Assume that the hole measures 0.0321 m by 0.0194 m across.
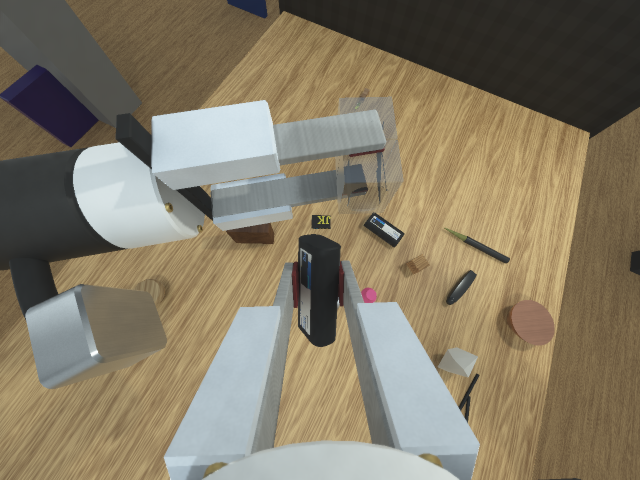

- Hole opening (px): [366, 200]
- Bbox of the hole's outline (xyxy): [348, 187, 386, 210]
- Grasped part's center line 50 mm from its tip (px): [316, 316]
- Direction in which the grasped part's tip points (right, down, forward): [0.03, -0.95, -0.30]
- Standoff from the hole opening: 23 mm
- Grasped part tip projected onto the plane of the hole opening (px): [317, 203]
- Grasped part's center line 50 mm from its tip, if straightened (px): [321, 333]

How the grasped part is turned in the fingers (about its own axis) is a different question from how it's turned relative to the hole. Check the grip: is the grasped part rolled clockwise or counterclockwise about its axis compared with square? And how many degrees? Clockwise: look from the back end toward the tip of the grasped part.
Clockwise, 30°

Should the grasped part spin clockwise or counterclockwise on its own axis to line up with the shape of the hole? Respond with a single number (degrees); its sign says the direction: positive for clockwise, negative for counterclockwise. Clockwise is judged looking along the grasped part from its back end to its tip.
-31

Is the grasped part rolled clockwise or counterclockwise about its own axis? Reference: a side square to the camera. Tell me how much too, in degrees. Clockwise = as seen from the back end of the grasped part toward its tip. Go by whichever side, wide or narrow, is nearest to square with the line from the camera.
Clockwise, 32°

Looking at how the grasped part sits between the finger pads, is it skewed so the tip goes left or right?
Right

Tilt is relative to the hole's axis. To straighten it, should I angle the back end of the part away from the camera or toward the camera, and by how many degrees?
Toward the camera, 33 degrees

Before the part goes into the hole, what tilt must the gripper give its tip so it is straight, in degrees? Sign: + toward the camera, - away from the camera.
-33°

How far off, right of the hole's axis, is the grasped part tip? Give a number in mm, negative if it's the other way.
-29

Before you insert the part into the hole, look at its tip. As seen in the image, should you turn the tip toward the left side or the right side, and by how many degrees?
The left side, 7 degrees

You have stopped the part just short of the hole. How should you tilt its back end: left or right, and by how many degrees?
Right, 7°
